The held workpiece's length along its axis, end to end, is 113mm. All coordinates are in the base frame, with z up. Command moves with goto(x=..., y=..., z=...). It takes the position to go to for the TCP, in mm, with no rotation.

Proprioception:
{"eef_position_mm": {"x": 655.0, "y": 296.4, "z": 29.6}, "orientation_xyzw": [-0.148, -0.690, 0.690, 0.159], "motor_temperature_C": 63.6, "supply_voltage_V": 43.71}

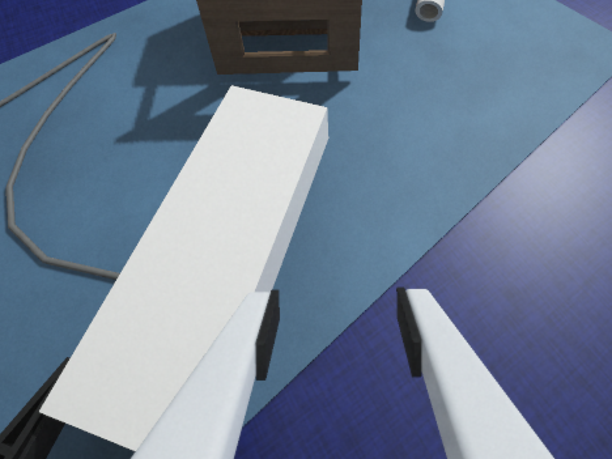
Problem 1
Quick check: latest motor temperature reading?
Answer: 63.6 C
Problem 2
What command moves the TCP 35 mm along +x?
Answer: goto(x=690.0, y=296.4, z=29.6)
